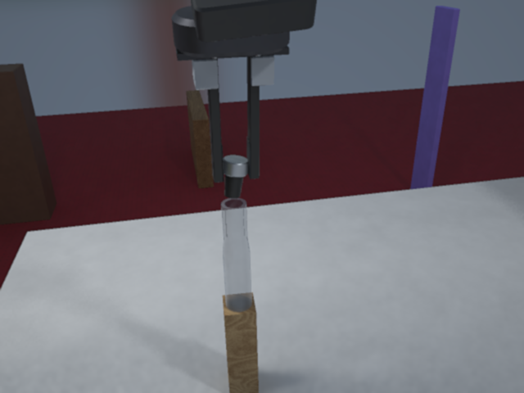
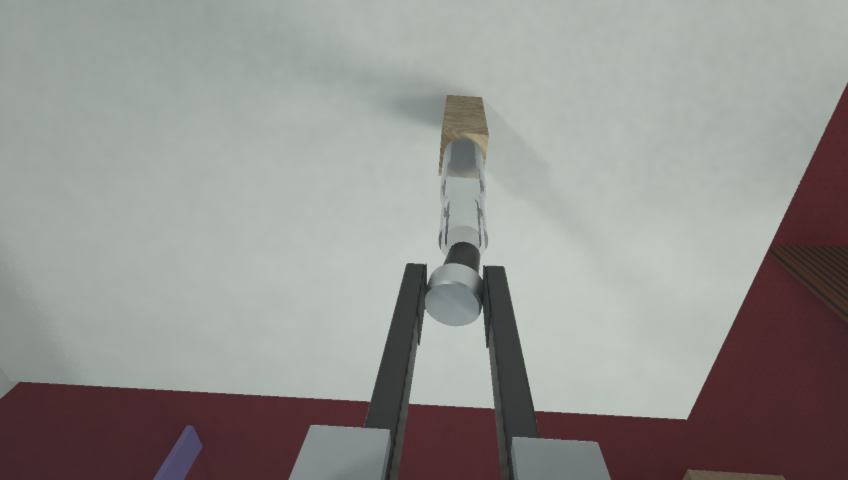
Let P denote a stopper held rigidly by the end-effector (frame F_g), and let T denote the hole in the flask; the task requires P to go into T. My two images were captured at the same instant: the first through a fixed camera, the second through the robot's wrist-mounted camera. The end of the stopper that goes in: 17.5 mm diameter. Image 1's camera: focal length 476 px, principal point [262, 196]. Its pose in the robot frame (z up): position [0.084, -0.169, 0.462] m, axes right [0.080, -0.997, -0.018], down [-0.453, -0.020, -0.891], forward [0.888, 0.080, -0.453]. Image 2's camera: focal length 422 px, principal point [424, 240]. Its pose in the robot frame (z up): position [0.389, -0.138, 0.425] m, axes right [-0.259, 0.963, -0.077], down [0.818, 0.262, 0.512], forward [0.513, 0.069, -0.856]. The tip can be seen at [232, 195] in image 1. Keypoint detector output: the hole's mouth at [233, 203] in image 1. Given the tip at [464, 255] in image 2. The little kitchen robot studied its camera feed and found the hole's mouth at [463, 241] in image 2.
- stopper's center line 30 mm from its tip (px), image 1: [235, 166]
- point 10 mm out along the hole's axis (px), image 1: [233, 194]
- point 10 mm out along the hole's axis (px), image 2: [463, 252]
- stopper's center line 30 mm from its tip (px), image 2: [454, 294]
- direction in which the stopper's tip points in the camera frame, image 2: [0.22, -0.52, 0.82]
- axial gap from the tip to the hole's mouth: 7.5 mm
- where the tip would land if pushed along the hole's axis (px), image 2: [464, 247]
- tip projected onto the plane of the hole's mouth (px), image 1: [232, 202]

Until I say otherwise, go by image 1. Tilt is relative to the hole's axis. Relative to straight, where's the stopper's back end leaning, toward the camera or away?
It's leaning away from the camera.

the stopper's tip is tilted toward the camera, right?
yes

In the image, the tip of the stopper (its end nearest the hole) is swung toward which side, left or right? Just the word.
left

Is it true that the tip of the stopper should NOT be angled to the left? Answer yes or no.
yes

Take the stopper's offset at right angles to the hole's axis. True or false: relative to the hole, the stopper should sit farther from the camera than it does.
False

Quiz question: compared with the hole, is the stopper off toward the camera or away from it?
Away from it
